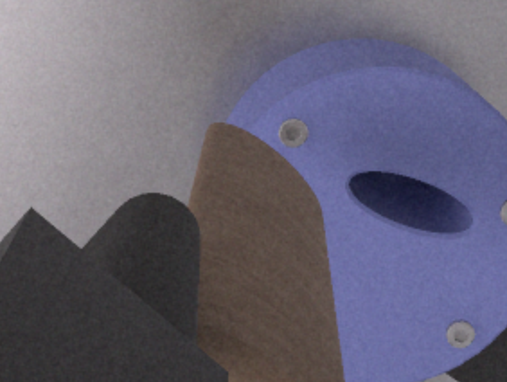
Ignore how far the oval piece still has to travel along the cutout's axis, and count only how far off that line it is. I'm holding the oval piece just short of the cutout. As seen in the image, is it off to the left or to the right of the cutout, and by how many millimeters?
To the left, 35.7 mm
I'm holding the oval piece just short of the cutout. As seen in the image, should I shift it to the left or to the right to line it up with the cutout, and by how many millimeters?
To the right, 35.7 mm
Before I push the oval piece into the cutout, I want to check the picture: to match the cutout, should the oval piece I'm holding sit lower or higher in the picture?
lower
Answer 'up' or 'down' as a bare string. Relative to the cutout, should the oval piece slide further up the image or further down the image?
down
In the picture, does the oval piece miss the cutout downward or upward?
It misses upward in the picture.
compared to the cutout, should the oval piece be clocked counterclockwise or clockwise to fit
counterclockwise
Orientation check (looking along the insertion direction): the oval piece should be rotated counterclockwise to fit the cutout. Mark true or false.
True
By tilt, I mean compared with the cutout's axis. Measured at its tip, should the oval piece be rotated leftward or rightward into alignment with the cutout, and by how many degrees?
Leftward, 2.5°
